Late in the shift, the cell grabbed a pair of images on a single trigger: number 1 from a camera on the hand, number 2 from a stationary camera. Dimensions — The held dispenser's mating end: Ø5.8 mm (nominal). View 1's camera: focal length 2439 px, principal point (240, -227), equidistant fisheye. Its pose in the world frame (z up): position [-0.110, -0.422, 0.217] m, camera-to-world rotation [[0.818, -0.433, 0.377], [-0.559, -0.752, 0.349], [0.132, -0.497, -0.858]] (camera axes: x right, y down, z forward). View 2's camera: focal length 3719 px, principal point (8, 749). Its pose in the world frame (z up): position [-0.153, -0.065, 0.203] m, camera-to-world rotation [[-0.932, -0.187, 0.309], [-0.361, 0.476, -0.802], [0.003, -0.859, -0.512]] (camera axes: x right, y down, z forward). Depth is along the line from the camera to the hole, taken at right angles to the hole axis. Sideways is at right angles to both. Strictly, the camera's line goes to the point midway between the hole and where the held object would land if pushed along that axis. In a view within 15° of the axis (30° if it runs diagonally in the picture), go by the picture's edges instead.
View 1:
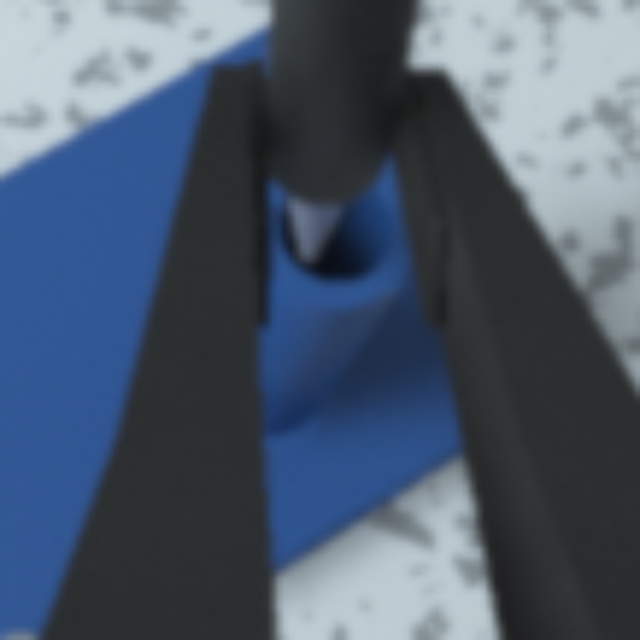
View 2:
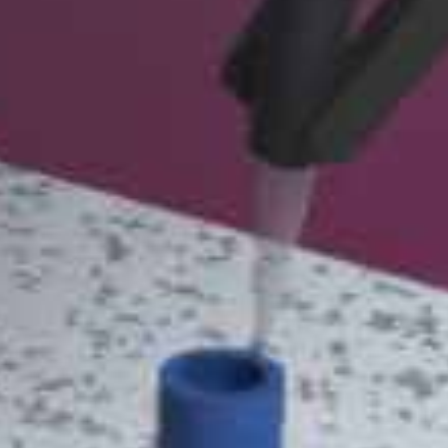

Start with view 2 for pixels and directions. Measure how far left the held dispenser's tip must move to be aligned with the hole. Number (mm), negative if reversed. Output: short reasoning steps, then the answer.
Tip at (258, 361), hole at (222, 374)
Gap along the axis ≈ 1.6 mm
Pushed straight in, it lands at (258, 375)
Its miss has a component of 36.0 px right
Scale that way ≈ 10.01 px/mm
Offset = 36.0 / 10.01 = 3.6 mm
=> +3.6
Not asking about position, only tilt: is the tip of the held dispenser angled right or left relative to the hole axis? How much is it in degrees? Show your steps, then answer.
Tip at (258, 361)
30 mm back along its center line: (298, 86)
If it were straight, that would be at (270, 75)
The difference has a component of 28.2 px right
At about 10.51 px/mm, that's 28.2 / 10.51 = 2.7 mm
Its top leans asin(2.7 / 30) = 5° that way, so its tip points left
=> Left, 5°
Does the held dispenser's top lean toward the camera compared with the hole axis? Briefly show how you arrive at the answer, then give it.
Tip at (258, 361)
30 mm back along its center line: (298, 86)
If it were straight, that would be at (270, 75)
The difference has a component of 8.6 px toward the camera
At about 3.74 px/mm, that's 8.6 / 3.74 = 2.3 mm
Its top leans asin(2.3 / 30) = 4° that way, so its tip points away from the camera
=> Yes
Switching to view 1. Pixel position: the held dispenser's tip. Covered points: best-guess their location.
(309, 254)
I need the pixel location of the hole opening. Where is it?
(335, 228)
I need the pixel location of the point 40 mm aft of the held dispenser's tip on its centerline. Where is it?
(338, 54)
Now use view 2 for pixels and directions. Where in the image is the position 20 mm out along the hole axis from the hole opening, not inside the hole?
(228, 187)
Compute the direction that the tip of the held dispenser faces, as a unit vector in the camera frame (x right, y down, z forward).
[-0.09, 0.81, 0.58]
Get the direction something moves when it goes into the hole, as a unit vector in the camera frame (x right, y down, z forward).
[0.00, 0.86, 0.51]
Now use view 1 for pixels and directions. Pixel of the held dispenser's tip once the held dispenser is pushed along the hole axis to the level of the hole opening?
(305, 260)
